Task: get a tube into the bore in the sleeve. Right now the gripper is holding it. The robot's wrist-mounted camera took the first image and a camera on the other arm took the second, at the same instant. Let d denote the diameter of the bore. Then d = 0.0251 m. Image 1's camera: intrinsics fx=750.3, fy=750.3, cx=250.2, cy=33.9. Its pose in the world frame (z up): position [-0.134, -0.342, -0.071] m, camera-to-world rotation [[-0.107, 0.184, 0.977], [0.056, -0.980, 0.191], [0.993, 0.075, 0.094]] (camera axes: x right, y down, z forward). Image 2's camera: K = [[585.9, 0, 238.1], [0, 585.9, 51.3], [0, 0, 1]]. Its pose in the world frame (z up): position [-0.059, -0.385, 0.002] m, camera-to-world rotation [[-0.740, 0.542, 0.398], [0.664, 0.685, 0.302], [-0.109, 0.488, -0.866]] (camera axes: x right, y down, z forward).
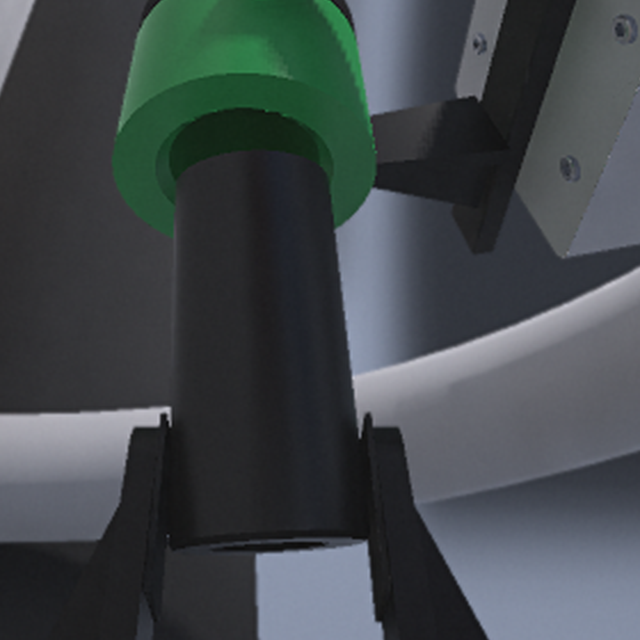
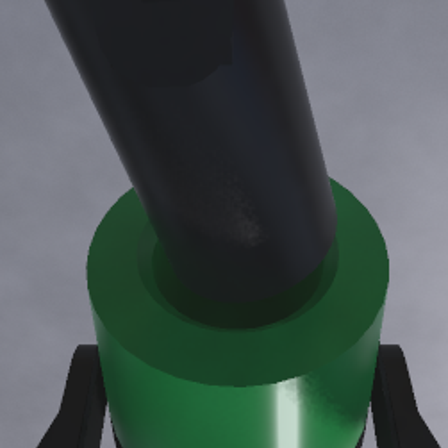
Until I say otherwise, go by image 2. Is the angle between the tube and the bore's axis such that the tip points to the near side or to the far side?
far side
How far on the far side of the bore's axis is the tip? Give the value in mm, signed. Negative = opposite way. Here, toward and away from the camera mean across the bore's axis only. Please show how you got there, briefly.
Image 2: tip at (250, 225), bore at (237, 244)
Image 1: tip at (252, 188), bore at (244, 172)
Let g be the gap along the axis, d the offset away from image 2's camera, and s the offset to the right in image 2
s ≈ 1.9 mm
In image 2 it looks 2.4 mm out along the axis: 0.7 g + 0.71 d - 0.01 s = 2.4
In image 1 it looks 1.3 mm across the axis (right is positive): -1.0 d = 1.3
Solving: g = 4.8 mm, d = -1.3 mm
Answer: -1.3
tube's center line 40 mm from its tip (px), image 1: (266, 484)
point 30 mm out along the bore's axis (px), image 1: (240, 345)
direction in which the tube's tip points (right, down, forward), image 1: [-0.04, -0.79, 0.61]
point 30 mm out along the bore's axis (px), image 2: (236, 62)
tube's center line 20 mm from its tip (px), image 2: (210, 113)
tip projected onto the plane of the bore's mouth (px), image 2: (250, 251)
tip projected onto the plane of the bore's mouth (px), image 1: (252, 165)
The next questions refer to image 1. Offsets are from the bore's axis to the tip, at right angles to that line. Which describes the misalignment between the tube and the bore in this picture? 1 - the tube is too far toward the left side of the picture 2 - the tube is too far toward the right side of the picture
2
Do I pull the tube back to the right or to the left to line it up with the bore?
left
